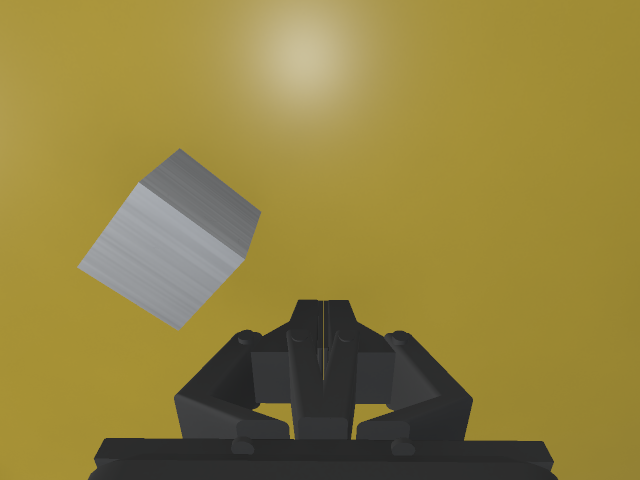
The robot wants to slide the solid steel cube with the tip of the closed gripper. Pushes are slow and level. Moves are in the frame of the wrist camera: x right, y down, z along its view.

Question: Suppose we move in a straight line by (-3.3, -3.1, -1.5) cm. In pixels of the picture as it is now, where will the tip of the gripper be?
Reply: (213, 232)

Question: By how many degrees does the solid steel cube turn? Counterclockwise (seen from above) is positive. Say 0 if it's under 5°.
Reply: 14

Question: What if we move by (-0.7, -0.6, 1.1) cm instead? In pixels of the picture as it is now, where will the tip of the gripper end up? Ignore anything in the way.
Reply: (303, 301)

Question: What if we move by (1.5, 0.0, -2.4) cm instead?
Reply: (375, 340)

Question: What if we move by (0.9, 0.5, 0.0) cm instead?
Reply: (349, 339)
